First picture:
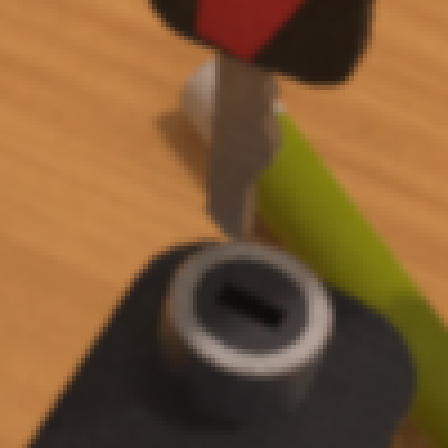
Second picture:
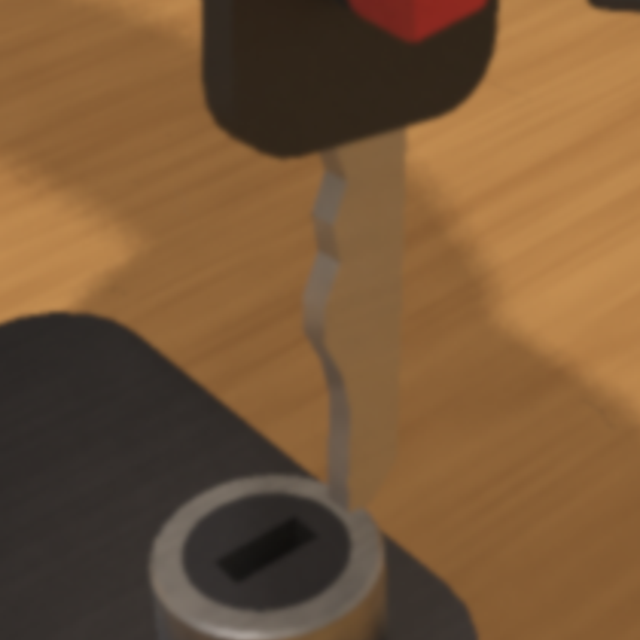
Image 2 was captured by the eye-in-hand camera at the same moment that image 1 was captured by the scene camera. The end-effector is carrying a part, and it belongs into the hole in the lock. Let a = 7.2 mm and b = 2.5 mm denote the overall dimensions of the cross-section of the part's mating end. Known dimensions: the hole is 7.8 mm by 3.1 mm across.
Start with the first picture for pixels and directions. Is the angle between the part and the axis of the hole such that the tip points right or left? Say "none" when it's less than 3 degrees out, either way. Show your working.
Tip at (238, 232)
20 mm back along its center line: (248, 114)
If it were straight, that would be at (275, 116)
The difference has a component of 26.3 px left
At about 9.63 px/mm, that's 26.3 / 9.63 = 2.7 mm
Its top leans asin(2.7 / 20) = 8° that way, so its tip points right
Answer: right
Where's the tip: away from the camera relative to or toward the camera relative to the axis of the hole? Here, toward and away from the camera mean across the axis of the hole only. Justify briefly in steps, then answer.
The first picture: tip at (238, 232), hole at (251, 306)
The second picture: tip at (349, 501), hole at (266, 549)
Let g be the gap along the axis, d the offset away from the first picture's camera, and s the offset to the right in the first picture
s ≈ -3.9 mm
In the first picture it looks 7.3 mm out along the axis: 0.62 g + 0.79 d + 0.01 s = 7.3
In the second picture it looks 2.9 mm out along the axis: 0.74 g - 0.49 d - 0.46 s = 2.9
Solving: g = 5.0 mm, d = 5.3 mm
Answer: away
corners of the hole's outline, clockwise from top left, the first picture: (225, 281), (288, 312), (277, 331), (213, 300)
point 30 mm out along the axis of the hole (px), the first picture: (310, 134)
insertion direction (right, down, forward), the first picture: [-0.07, 0.54, 0.84]
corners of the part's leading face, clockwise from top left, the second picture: (327, 498), (350, 488), (370, 503), (348, 513)
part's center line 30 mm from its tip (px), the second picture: (355, 129)
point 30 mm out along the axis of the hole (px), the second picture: (236, 218)
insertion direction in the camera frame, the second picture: [0.05, 0.88, 0.48]
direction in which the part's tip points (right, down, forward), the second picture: [-0.01, 0.93, 0.36]
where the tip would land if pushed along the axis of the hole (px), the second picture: (352, 551)
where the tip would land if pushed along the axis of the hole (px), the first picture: (229, 259)
